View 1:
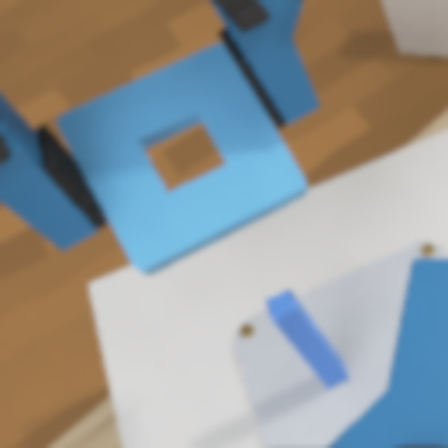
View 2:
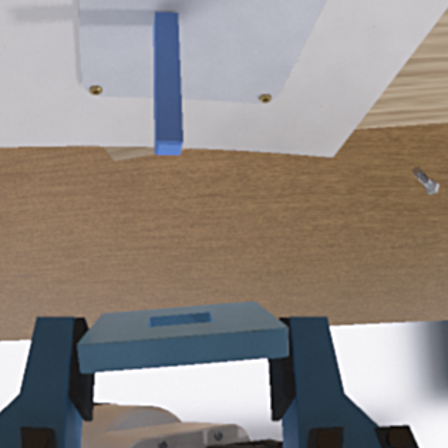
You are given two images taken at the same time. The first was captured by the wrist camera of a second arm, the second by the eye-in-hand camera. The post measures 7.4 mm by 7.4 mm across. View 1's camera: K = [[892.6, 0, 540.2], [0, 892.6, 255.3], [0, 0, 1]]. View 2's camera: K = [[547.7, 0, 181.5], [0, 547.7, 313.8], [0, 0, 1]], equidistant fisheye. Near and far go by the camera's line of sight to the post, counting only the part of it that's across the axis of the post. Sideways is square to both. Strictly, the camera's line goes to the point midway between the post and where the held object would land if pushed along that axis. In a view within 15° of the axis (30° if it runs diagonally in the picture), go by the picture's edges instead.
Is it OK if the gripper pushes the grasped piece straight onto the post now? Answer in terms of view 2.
No. Tilt the grasped piece's rear end 2.9° left and 21.3° toward the camera, pivoting on its leading end. Twist it 7.1° clockwise, as seen from its rear end. Move the grasped piece 12.4 mm away from the camera. Then push it straight on.
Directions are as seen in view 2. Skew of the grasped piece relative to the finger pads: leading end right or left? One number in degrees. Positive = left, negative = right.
4.5
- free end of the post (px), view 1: [280, 303]
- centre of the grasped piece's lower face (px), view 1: [188, 161]
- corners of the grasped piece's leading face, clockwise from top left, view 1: [63, 127], [228, 51], [311, 193], [145, 279]
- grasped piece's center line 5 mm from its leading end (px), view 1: [183, 153]
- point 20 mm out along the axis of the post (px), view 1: [252, 267]
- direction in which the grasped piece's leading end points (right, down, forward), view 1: [-0.13, 0.24, 0.96]
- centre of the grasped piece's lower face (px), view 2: [180, 319]
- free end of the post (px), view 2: [168, 150]
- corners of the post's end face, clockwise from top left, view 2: [159, 144], [180, 145], [177, 155], [157, 154]
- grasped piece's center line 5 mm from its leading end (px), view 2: [182, 340]
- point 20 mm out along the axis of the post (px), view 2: [170, 214]
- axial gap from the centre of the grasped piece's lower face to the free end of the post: 51.2 mm
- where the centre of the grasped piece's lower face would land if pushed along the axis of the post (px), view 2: [174, 126]
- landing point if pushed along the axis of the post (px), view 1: [268, 268]
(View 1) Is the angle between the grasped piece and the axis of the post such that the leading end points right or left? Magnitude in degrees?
left, 0.3°
